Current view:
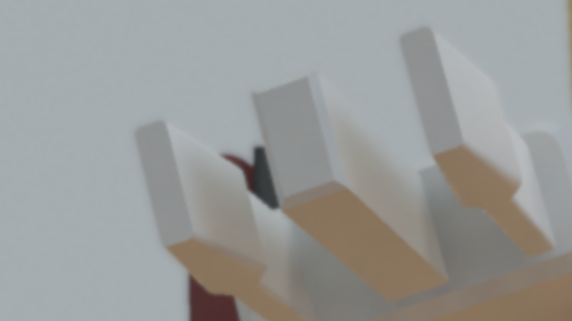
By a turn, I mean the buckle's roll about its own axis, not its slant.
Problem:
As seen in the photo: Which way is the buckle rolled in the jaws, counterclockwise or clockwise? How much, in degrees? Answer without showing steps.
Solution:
14° counterclockwise
